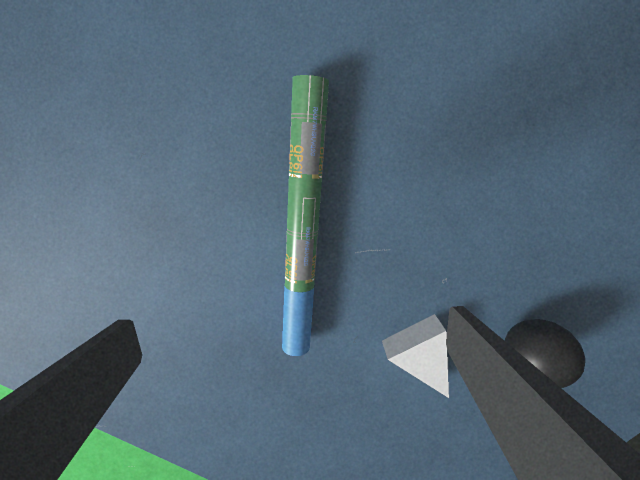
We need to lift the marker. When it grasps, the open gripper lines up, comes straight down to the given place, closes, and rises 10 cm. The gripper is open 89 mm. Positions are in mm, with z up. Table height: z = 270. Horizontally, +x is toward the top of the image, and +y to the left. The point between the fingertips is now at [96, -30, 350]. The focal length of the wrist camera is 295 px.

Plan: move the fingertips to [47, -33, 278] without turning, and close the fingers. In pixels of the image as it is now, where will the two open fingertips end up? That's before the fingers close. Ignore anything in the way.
[233, 331] and [388, 325]

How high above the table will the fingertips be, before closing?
8 mm

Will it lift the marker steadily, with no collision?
Yes.

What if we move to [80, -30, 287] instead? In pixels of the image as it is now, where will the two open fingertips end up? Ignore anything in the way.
[216, 287] and [391, 279]

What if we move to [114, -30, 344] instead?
[138, 272] and [446, 260]

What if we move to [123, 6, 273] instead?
[145, 198] and [320, 191]

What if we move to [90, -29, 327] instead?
[175, 313] and [414, 304]

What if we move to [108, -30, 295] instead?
[203, 240] and [400, 232]

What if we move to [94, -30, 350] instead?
[139, 346] and [446, 334]

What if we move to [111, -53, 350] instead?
[211, 294] and [538, 281]
